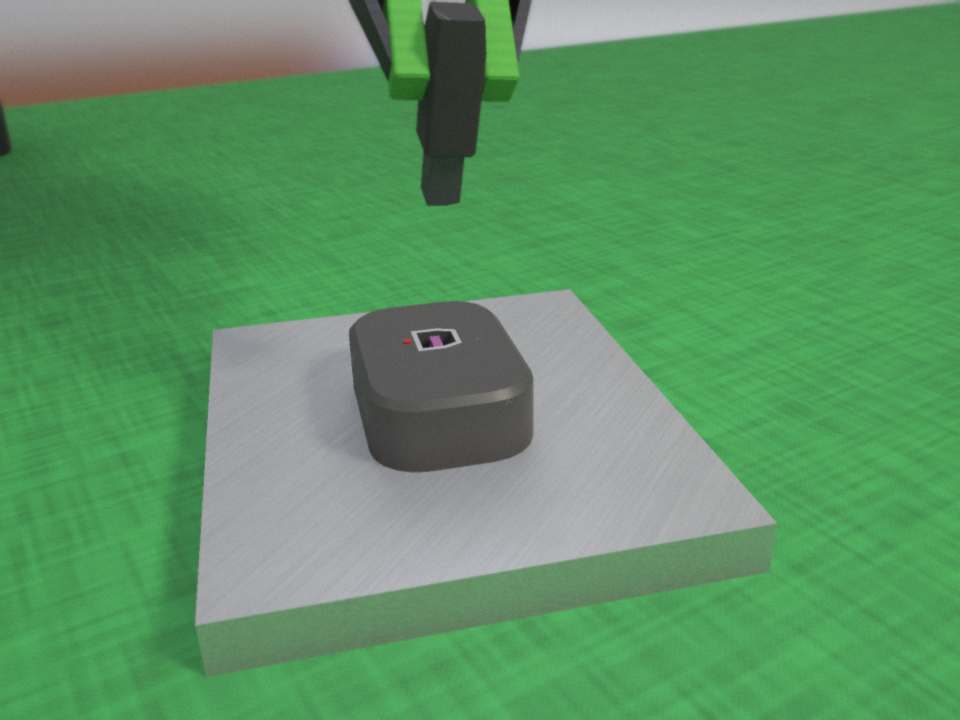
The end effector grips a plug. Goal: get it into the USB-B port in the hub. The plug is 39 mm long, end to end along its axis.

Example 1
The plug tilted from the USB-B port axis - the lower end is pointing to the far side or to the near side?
far side
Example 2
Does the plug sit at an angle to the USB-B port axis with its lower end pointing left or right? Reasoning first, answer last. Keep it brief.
Lower end at (440, 197)
30 mm back along its center line: (452, 57)
If it were straight, that would be at (434, 49)
The difference has a component of 17.9 px right
At about 5.13 px/mm, that's 17.9 / 5.13 = 3.5 mm
Its tail end leans asin(3.5 / 30) = 7° that way, so its lower end points left
=> left
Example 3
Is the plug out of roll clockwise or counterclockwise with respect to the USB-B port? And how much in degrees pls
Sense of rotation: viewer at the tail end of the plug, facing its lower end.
1° clockwise
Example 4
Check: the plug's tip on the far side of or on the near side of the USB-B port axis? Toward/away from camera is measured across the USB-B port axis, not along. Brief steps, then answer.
Lower end at (440, 197), USB-B port at (436, 338)
Gap along the axis ≈ 34.2 mm
Pushed straight in, it lands at (446, 343)
Its miss has a component of 4.9 px to the near side
Scale that way ≈ 1.84 px/mm
Offset = 4.9 / 1.84 = 2.7 mm
=> near side
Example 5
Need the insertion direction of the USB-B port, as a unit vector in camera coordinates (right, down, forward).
[0.02, 0.90, 0.45]
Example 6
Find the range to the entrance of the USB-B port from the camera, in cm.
21.1 cm
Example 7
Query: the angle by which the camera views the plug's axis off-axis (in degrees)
63
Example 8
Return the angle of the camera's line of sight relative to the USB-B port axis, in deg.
65
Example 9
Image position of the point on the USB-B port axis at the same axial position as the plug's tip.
(429, 194)
